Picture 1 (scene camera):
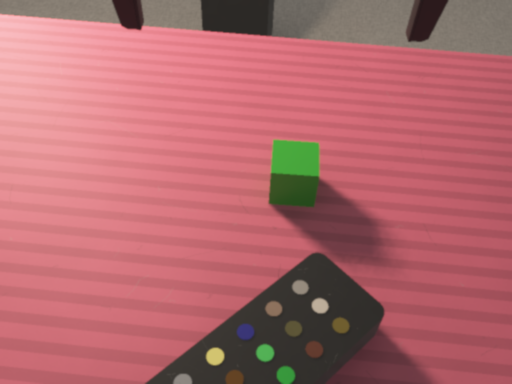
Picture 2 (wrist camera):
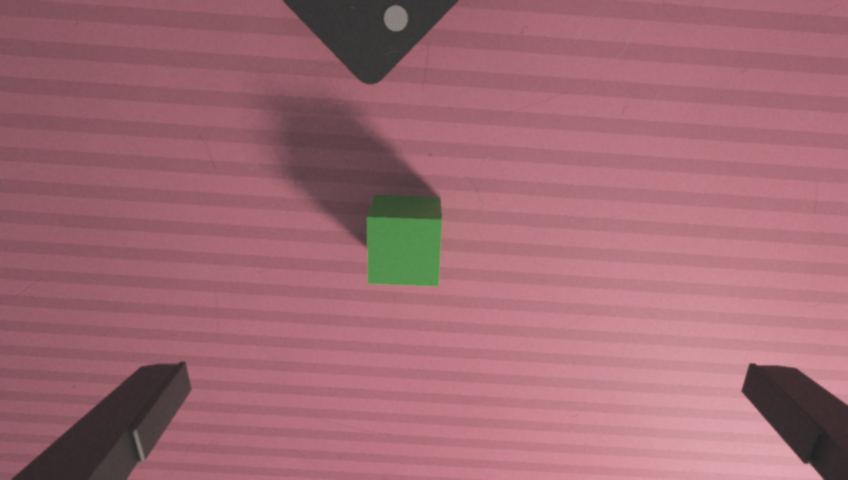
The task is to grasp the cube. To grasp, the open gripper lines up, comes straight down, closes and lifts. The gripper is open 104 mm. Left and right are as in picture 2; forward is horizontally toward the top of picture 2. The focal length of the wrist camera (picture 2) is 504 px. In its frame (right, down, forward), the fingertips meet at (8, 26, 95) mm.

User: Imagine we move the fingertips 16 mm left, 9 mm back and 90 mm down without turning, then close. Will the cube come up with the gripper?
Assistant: Yes.

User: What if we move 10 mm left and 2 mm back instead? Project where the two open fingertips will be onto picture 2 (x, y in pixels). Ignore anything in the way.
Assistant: (137, 381) and (687, 383)

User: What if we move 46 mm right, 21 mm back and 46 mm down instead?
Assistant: (433, 336) and (796, 337)

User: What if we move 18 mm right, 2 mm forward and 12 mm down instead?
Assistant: (296, 334) and (799, 335)
